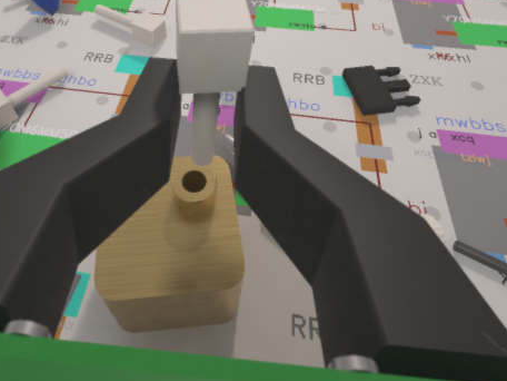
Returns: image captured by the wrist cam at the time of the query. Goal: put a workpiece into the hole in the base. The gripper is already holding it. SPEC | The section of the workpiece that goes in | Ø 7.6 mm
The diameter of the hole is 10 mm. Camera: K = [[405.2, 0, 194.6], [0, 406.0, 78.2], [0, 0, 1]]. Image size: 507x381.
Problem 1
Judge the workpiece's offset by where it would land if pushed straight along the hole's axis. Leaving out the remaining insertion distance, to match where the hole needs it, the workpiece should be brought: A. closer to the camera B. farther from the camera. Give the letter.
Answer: B
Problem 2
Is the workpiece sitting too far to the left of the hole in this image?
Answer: No
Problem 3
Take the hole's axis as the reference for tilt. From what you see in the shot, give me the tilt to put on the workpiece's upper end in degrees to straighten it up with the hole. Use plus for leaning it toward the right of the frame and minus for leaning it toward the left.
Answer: -3.3°
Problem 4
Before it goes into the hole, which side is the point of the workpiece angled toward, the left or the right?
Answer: It's angled toward the left.
